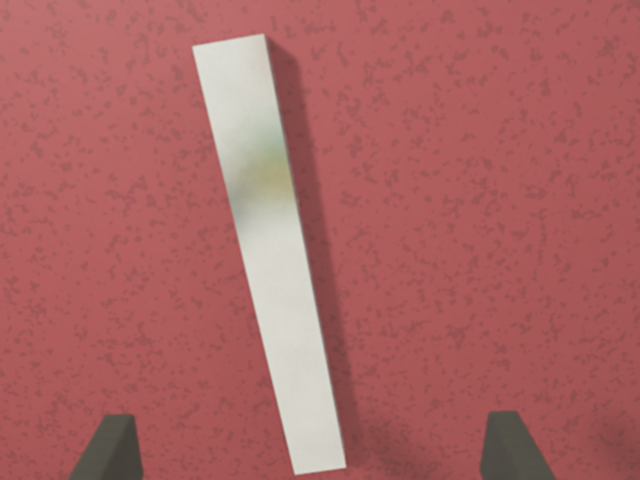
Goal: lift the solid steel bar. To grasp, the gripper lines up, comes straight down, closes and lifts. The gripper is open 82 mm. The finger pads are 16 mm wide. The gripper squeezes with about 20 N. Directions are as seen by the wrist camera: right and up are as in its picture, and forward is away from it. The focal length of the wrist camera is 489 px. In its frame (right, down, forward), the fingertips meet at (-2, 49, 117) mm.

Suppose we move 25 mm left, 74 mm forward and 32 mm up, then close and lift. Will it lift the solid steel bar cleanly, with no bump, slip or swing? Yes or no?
Yes

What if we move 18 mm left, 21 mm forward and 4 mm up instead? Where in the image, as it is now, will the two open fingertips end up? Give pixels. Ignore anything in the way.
(104, 399) and (394, 396)

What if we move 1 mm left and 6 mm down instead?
(136, 470) and (478, 466)

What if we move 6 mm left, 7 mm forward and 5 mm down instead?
(125, 454) and (449, 451)

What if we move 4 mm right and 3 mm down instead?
(155, 458) and (498, 455)

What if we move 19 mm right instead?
(218, 445) and (560, 441)

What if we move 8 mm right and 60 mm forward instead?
(223, 375) and (449, 373)

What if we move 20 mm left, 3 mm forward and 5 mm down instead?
(61, 460) and (396, 457)
